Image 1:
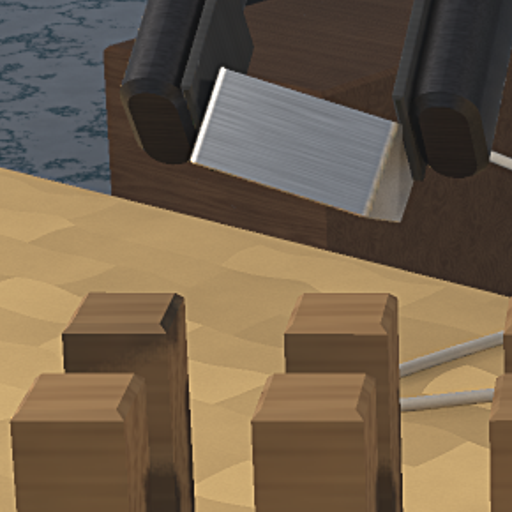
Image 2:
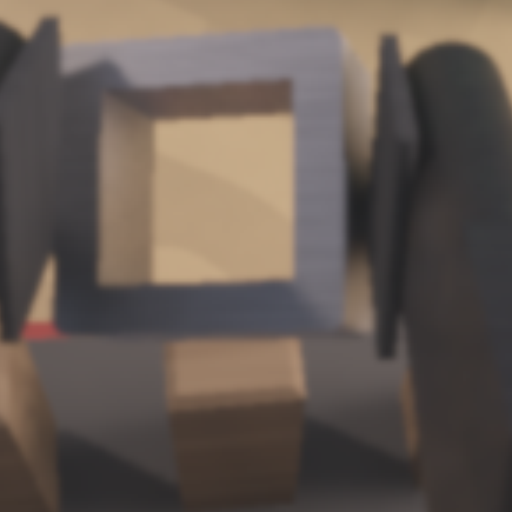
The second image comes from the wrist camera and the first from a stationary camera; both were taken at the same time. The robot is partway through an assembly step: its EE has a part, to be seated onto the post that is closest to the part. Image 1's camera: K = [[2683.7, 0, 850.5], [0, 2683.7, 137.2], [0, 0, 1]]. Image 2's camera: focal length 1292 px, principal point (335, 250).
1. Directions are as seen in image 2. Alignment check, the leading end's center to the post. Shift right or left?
Left

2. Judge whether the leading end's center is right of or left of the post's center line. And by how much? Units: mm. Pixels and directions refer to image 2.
1.4 mm right

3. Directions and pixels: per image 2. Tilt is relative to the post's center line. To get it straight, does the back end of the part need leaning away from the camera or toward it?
Away from the camera

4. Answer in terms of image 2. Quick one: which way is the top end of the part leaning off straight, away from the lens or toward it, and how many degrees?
Toward the lens, 20°

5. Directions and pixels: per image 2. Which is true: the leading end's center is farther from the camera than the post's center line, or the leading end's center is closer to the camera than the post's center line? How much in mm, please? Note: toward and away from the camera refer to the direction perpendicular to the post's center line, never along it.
0.7 mm farther

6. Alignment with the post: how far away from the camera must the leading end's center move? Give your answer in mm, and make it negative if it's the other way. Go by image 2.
-0.7

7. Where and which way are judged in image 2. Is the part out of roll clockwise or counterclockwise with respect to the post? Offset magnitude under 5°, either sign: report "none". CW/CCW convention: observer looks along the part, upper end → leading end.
Clockwise

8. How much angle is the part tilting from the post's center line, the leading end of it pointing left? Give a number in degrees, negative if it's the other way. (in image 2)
-16

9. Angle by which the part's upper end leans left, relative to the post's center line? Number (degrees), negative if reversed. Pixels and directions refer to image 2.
16
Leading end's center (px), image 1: (298, 193)
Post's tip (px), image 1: (314, 391)
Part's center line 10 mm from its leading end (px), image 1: (316, 138)
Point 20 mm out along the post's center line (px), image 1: (310, 285)
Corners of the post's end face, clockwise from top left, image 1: (274, 373), (365, 373), (355, 409), (260, 409)
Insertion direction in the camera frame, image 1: [-0.03, 0.95, 0.30]
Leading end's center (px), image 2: (239, 205)
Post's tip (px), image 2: (231, 337)
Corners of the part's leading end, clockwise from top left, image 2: (113, 81), (370, 65), (373, 338), (110, 343)
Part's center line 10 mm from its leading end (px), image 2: (214, 191)
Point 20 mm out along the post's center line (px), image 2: (229, 275)
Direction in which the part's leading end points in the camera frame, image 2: [0.20, 0.12, 0.97]
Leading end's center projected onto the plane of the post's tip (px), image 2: (241, 332)
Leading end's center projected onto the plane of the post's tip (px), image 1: (305, 392)
